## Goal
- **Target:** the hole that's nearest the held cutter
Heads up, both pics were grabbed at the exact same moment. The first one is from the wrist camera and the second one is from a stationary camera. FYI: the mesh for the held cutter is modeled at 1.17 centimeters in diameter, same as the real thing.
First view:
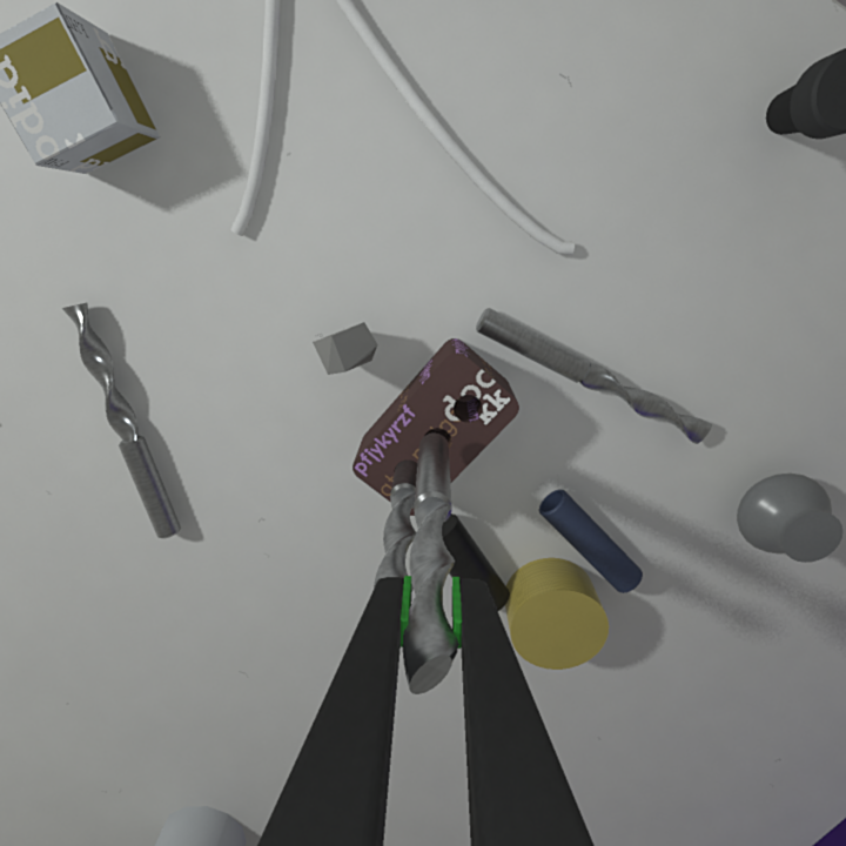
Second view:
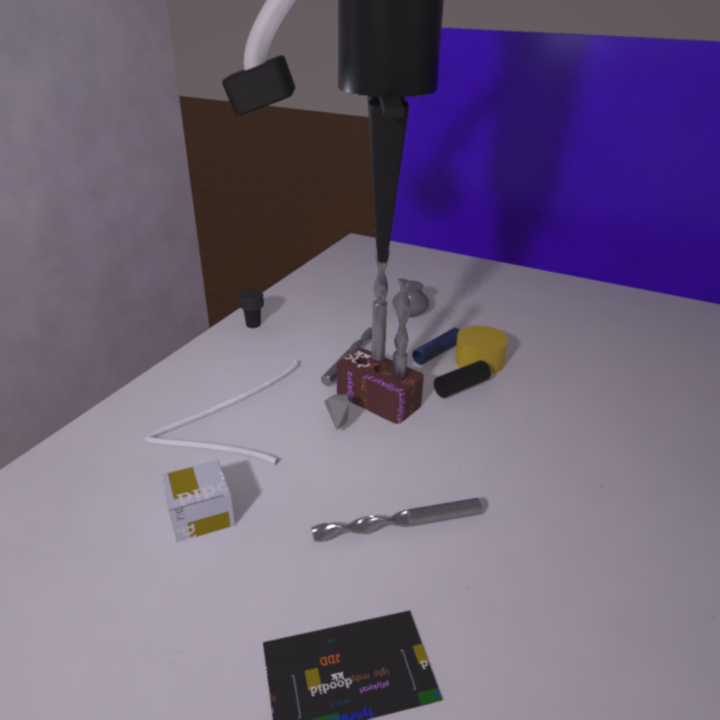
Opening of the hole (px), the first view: [437, 441]
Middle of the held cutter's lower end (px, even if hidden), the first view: [433, 445]
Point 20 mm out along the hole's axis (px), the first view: [437, 460]
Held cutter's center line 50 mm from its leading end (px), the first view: [432, 506]
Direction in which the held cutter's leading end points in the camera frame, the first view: [0.03, -0.33, 0.94]
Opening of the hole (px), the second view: [380, 368]
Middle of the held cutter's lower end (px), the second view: [378, 357]
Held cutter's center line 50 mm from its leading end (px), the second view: [380, 304]
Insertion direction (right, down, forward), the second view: [-0.01, 0.85, 0.53]
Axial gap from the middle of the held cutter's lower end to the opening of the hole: 11.7 mm
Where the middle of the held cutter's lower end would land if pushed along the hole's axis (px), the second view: [377, 369]
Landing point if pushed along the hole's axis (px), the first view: [434, 435]
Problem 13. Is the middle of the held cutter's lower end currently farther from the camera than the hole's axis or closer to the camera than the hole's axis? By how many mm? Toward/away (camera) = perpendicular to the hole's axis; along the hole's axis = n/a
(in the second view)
Closer, 1.6 mm
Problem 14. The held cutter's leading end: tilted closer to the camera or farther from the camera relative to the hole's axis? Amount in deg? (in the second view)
Closer, 0.1 degrees
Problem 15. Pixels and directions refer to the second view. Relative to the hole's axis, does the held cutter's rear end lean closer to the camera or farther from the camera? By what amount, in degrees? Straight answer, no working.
Farther, 0.1 degrees
